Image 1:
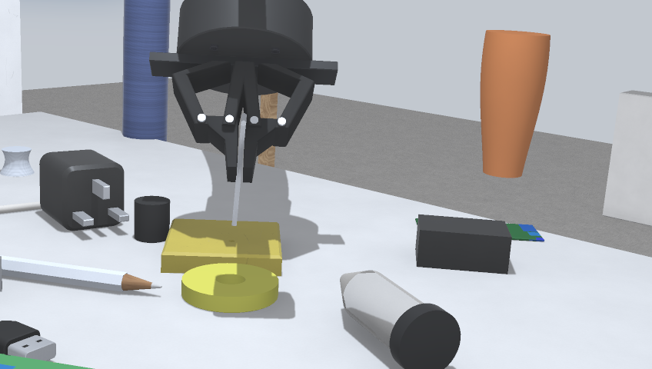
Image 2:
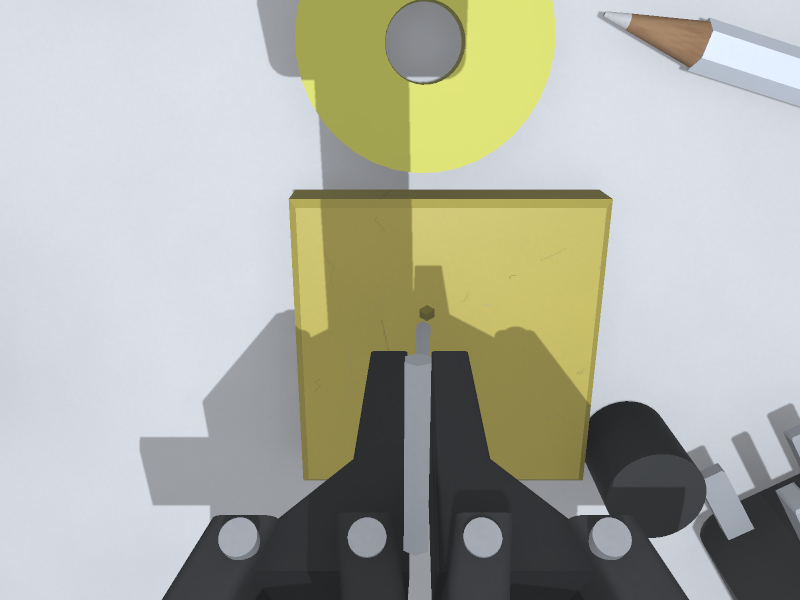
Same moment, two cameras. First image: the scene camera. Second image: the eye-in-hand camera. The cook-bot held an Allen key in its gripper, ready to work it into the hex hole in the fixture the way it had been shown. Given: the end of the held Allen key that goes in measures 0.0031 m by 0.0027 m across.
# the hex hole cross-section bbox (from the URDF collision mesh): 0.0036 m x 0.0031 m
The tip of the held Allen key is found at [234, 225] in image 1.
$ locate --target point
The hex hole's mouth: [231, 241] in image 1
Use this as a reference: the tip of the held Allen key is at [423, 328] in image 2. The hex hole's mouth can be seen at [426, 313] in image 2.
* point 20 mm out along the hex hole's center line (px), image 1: [232, 206]
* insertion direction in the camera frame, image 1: [-0.06, 0.97, 0.24]
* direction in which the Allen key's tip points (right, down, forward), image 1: [-0.11, 0.97, 0.23]
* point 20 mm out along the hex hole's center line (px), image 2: [431, 352]
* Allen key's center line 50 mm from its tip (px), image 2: [418, 474]
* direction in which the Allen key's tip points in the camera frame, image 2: [0.05, -0.34, 0.94]
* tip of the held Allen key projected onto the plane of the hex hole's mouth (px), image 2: [421, 311]
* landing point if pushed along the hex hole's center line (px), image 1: [233, 241]

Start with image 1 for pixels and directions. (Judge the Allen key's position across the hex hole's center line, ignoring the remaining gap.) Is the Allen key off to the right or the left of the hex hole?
It's off to the right.

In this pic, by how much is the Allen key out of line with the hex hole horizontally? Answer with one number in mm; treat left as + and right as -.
-1.1 mm

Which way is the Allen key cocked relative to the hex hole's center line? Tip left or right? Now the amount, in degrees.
left, 3°

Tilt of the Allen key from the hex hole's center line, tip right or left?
left

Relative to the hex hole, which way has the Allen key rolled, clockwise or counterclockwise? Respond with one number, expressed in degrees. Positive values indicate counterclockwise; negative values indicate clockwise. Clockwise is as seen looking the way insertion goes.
0

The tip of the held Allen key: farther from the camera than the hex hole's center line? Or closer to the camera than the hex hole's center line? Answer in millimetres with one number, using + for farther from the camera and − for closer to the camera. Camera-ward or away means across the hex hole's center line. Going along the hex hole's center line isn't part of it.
-0.4

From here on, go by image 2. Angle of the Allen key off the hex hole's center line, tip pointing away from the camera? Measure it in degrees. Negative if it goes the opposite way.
0

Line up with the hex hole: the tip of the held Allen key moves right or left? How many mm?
right, 1.1 mm

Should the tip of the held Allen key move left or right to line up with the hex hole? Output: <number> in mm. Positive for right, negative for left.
1.1
